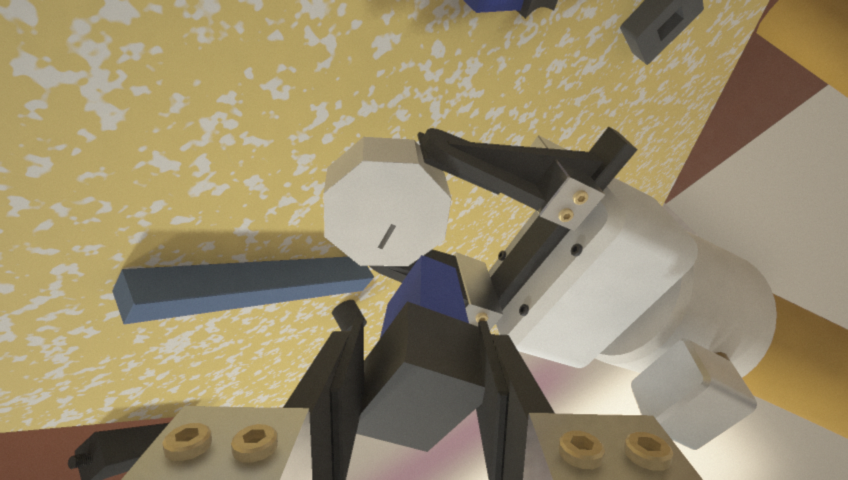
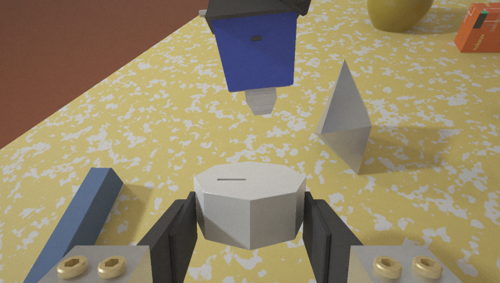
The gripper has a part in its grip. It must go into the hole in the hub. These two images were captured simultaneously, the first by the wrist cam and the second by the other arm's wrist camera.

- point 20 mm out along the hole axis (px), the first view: (388, 274)
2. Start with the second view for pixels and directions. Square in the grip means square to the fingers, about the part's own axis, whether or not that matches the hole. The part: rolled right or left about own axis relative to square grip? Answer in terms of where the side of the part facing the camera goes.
left
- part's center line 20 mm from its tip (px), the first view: (419, 316)
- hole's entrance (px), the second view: (231, 179)
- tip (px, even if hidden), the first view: (420, 264)
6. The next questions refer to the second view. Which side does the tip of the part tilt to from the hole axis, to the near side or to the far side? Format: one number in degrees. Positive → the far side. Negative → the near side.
-4
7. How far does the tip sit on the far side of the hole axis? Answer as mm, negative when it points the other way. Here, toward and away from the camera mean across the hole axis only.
-4.8
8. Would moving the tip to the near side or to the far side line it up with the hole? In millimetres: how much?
4.8 mm to the far side
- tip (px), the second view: (262, 114)
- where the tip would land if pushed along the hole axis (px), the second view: (262, 183)
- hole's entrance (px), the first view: (386, 236)
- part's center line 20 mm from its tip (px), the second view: (257, 56)
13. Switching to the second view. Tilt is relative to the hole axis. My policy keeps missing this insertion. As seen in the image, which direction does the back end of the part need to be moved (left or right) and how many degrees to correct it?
Right, 6 degrees
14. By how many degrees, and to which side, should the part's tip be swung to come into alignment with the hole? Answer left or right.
6 degrees, left
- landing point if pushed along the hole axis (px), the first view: (413, 216)
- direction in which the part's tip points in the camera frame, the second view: [0.11, 0.98, 0.14]
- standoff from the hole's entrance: 25.9 mm
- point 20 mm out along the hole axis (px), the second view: (230, 128)
